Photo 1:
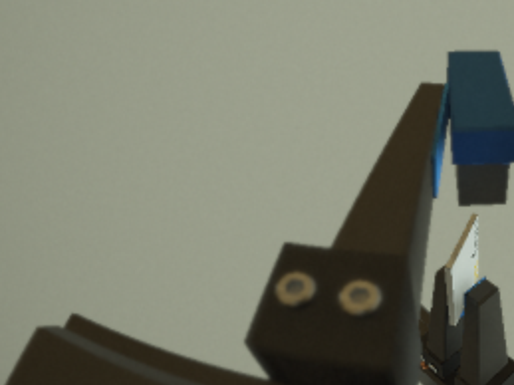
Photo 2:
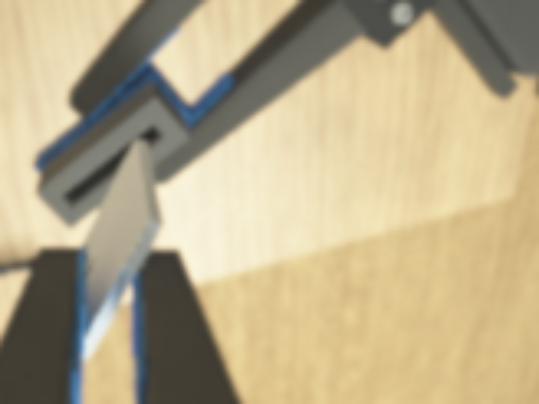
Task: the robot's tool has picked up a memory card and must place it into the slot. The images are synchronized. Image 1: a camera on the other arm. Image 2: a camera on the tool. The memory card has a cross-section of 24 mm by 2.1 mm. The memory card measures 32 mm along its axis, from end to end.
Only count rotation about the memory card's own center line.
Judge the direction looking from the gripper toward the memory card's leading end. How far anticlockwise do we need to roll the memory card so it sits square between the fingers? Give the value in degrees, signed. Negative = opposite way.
+24

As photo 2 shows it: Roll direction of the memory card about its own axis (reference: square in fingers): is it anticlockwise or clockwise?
clockwise
